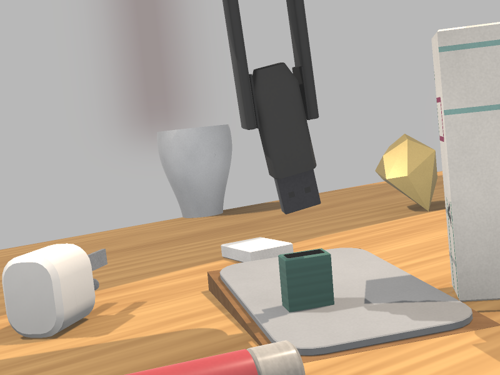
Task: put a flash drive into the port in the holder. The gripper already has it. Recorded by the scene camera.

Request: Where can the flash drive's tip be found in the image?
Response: (301, 207)
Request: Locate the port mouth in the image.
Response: (304, 253)
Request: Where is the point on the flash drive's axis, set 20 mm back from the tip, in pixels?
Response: (287, 147)
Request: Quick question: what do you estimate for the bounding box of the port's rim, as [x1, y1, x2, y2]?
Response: [283, 249, 325, 258]
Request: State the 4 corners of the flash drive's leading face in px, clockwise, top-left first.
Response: (281, 211), (316, 200), (321, 203), (285, 214)
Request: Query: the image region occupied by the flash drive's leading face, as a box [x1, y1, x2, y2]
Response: [281, 200, 321, 214]
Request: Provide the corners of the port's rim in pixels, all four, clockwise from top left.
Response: (283, 254), (320, 249), (325, 252), (287, 258)
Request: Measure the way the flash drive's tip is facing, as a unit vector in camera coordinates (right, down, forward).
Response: [0.23, 0.94, 0.26]
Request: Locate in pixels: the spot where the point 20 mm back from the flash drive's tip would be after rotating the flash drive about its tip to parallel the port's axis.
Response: (296, 144)
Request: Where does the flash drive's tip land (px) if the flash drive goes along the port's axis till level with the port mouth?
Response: (305, 254)
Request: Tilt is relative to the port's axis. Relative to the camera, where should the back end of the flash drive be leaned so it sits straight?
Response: Away from the camera
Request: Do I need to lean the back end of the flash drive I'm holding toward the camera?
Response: No.
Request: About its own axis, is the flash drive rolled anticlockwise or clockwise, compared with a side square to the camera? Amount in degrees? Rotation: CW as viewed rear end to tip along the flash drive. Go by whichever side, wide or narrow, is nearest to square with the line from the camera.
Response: 14 degrees anticlockwise
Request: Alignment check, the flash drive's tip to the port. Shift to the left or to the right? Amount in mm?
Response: 0.3 mm left
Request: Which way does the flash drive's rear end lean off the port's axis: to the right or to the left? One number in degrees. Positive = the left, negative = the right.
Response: +8
